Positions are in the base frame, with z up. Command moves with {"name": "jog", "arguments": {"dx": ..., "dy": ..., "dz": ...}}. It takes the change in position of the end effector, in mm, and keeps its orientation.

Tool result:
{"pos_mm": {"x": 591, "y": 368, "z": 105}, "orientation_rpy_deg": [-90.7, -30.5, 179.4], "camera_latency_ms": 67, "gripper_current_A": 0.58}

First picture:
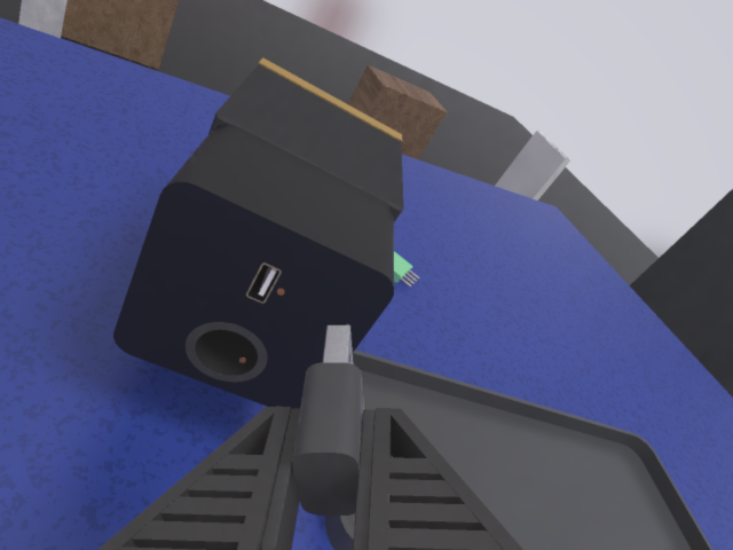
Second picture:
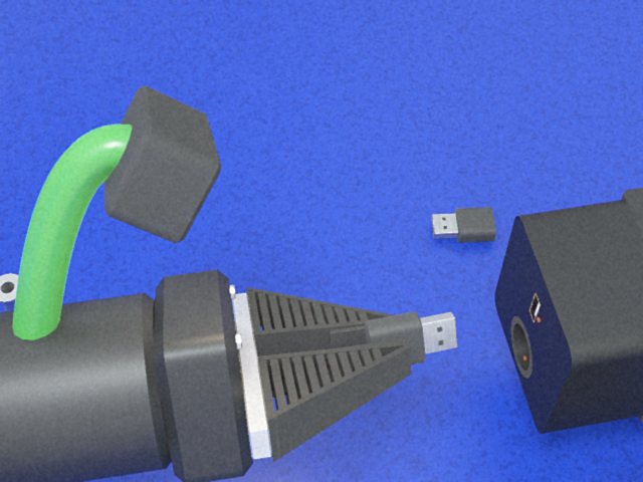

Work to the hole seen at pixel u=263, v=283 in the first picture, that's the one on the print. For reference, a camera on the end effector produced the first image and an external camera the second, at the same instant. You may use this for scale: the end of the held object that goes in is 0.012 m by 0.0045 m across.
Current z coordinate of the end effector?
105 mm
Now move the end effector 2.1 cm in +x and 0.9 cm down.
{"name": "jog", "arguments": {"dx": 21, "dy": 0, "dz": -9}}
